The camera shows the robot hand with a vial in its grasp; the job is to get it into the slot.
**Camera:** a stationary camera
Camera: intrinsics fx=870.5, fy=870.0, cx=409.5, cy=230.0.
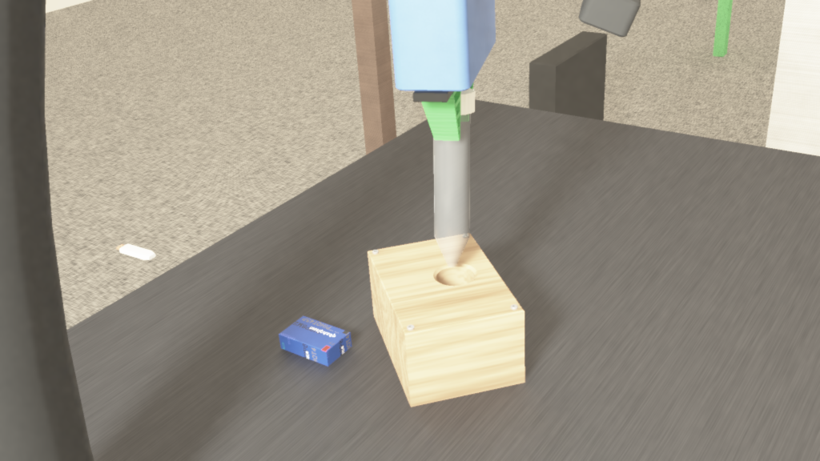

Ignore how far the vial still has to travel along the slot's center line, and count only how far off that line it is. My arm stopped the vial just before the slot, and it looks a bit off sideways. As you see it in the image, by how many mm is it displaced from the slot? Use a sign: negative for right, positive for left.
+2.1 mm
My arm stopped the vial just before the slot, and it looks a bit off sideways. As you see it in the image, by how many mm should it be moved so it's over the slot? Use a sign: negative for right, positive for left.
-2.1 mm
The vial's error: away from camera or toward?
Away from the camera.
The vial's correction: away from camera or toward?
Toward the camera.
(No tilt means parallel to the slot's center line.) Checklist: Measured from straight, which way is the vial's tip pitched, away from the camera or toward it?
The tip is pitched 9° toward the camera.
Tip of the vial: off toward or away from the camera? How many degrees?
Toward, 9°
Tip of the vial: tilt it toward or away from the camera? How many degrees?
Away, 9°
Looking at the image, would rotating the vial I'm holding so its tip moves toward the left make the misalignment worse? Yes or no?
Yes
